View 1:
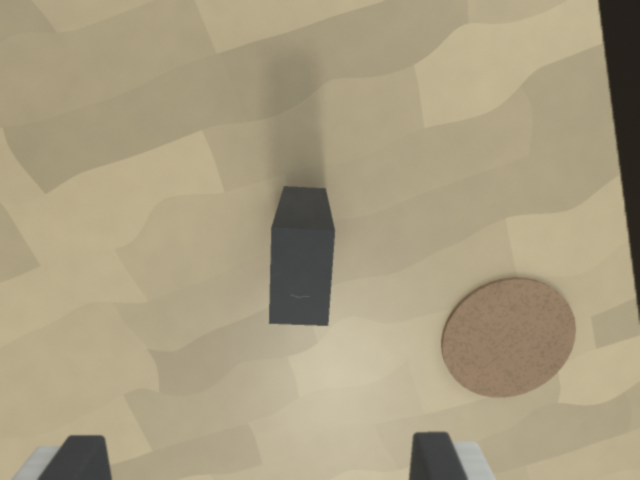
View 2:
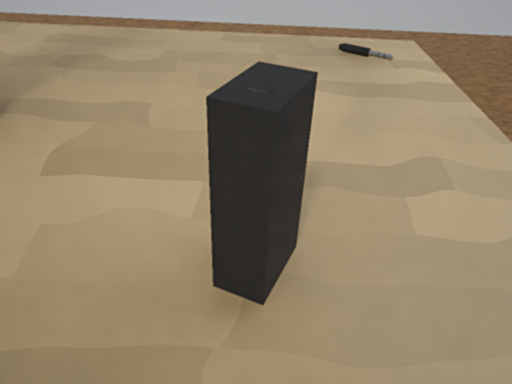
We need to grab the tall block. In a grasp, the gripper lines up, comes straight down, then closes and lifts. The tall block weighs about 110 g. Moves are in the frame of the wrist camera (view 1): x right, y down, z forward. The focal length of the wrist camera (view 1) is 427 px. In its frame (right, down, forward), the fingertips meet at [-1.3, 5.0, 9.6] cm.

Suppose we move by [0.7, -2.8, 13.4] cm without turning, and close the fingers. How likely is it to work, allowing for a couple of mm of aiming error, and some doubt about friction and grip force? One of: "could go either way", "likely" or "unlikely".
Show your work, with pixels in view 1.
Open fingertips: [245, 280] and [370, 281]
Their height above the table: 5.7 cm
Way in: clear.
The fingers overlap it by 4.0 cm from their tips.
Width at the pads: 2.7 cm
Once gripped, the pads press on it head-on.
Weight: about 110 g
Center of mass: [302, 244], 1.9 cm horizontally from the middle of where it's gripped
The pads can hold that.
Answer: likely

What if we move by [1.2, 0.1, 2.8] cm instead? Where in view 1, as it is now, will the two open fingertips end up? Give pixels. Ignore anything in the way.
[201, 415] and [430, 413]

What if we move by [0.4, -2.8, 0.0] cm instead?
[130, 338] and [428, 337]

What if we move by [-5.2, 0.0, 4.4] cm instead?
[16, 394] and [224, 392]

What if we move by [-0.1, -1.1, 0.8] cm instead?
[124, 400] and [400, 398]
